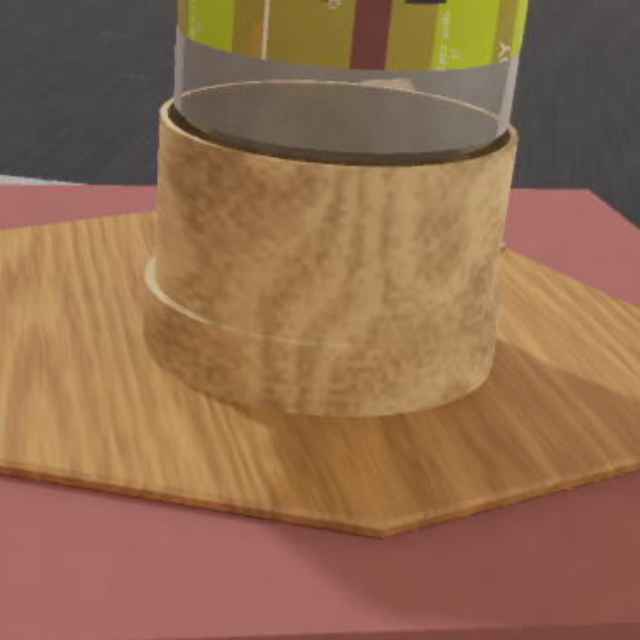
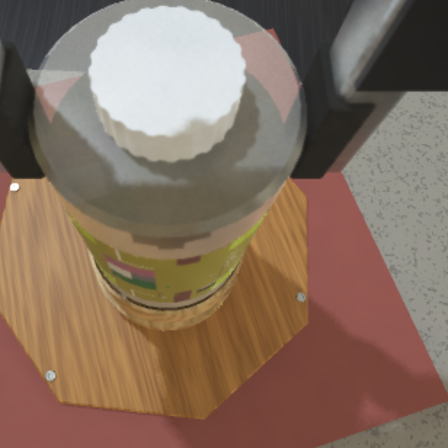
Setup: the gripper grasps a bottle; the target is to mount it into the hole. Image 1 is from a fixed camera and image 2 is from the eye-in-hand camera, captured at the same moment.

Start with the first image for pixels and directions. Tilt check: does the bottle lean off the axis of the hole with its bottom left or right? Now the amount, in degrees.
0.0°

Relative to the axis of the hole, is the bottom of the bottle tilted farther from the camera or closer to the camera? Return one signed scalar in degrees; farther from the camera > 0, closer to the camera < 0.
0.0
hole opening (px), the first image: [337, 119]
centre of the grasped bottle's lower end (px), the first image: [338, 119]
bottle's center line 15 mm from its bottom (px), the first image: [346, 40]
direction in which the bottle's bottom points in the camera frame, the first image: [-0.05, 0.87, 0.49]
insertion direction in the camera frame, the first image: [-0.05, 0.87, 0.49]
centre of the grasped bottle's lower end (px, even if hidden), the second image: [167, 232]
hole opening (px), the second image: [166, 232]
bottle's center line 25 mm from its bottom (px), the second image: [167, 214]
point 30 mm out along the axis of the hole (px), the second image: [166, 209]
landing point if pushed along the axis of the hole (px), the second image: [167, 232]
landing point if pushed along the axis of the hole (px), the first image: [338, 120]
